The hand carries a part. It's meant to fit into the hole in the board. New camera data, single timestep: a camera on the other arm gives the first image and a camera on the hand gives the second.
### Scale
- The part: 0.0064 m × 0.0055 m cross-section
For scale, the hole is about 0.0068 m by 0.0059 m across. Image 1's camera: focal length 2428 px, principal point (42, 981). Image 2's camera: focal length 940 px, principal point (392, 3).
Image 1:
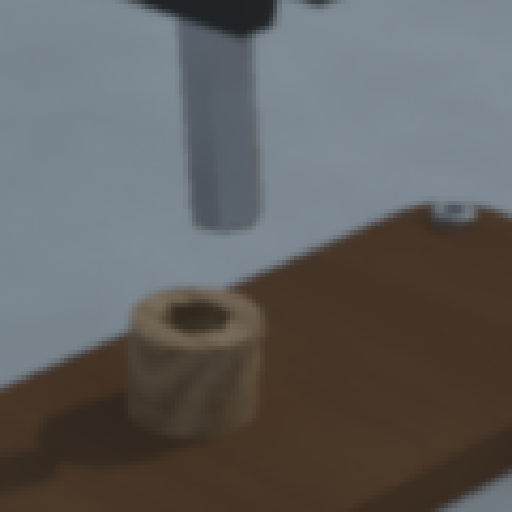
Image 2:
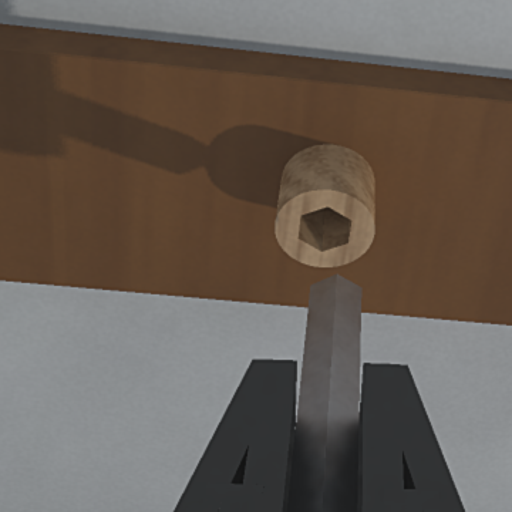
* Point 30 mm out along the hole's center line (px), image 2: (308, 460)
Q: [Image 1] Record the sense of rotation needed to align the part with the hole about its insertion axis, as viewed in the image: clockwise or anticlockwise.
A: clockwise
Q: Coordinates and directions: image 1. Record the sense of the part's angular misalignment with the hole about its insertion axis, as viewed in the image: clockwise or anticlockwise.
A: anticlockwise
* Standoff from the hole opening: 9 mm
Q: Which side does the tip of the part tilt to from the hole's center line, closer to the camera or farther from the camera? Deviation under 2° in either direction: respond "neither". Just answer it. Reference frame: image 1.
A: Closer
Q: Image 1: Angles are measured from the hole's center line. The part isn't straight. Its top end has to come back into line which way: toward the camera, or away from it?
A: toward
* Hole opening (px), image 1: (196, 316)
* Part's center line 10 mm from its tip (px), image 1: (219, 102)
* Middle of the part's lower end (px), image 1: (227, 221)
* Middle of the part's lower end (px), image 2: (335, 296)
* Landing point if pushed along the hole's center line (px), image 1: (223, 316)
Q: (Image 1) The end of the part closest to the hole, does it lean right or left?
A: It leans right.
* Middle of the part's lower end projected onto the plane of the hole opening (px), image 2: (338, 241)
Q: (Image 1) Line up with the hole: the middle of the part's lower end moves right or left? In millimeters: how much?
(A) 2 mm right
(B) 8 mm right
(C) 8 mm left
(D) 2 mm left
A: D
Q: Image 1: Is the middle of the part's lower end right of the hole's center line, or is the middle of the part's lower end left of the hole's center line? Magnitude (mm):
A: 2 mm right
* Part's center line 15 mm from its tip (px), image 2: (329, 396)
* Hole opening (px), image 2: (324, 229)
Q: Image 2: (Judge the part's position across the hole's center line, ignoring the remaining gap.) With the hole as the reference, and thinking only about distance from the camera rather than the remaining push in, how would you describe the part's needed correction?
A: Closer to the camera
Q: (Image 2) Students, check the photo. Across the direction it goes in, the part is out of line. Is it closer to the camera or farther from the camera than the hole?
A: Farther
